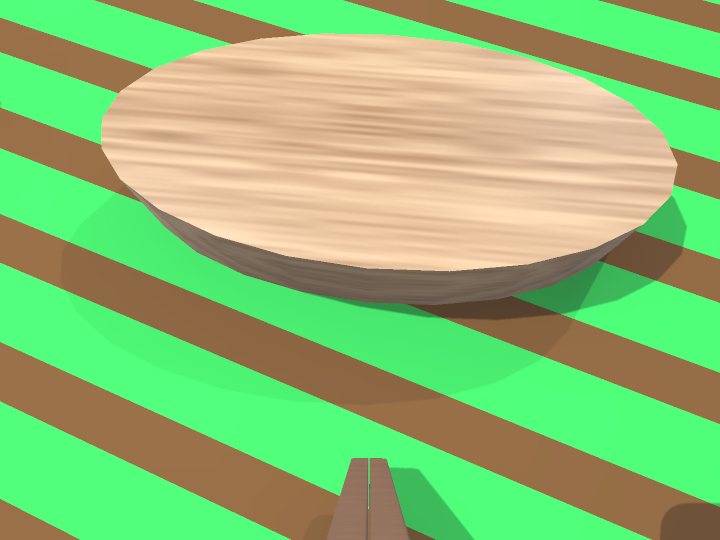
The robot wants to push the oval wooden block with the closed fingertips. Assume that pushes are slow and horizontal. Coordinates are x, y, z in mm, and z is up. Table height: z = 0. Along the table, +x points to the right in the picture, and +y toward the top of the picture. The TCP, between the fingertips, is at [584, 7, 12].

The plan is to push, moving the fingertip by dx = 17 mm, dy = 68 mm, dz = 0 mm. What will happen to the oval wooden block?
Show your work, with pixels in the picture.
The push goes from [369, 468] to [423, 225].
In the picture, it goes mostly up.
The center of mass is at [379, 170]. Projected to the push's height, it's at [379, 175].
The push's line passes right of the center of mass.
Pushing up, right of the center of mass, turns it counterclockwise.
Answer: It slides, and turns counterclockwise by about 10° (seen from above).
